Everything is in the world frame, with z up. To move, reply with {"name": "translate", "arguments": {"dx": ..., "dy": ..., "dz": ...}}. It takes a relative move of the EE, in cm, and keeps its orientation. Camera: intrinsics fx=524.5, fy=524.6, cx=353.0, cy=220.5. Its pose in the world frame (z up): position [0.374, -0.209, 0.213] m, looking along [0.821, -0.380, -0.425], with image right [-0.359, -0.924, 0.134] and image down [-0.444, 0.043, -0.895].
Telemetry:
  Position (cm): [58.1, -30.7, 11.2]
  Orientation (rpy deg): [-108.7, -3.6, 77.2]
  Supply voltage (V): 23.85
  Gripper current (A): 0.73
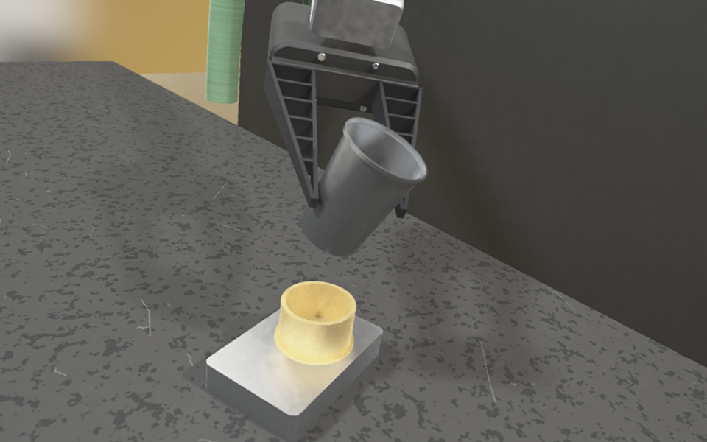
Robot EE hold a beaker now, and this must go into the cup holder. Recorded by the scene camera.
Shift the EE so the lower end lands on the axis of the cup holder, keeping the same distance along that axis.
{"name": "translate", "arguments": {"dx": 0.5, "dy": -0.1, "dz": 0.0}}
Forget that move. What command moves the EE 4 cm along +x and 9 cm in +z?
{"name": "translate", "arguments": {"dx": 4.0, "dy": 0.0, "dz": 9.0}}
